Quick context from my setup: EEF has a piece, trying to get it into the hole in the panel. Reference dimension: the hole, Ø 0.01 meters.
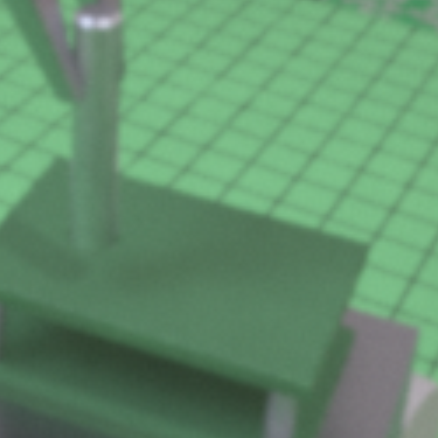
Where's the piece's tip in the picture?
(93, 243)
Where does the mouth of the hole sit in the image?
(93, 235)
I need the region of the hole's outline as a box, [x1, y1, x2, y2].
[67, 220, 119, 250]
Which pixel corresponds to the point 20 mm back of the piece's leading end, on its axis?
(95, 145)
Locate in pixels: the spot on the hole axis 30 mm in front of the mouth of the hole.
(104, 98)
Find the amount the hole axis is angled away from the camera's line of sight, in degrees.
55 degrees
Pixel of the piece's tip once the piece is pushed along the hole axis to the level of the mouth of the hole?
(89, 284)
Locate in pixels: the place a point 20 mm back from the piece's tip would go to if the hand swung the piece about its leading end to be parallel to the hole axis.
(100, 146)
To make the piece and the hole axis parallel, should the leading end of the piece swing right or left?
left
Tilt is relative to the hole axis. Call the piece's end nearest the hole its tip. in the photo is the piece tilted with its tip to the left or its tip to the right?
right
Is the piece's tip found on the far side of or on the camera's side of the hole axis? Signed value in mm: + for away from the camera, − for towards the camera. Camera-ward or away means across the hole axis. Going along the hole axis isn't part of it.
-15
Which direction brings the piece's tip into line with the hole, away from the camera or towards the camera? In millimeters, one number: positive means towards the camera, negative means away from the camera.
-15
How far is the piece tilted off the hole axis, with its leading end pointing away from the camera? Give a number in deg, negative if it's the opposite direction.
-1
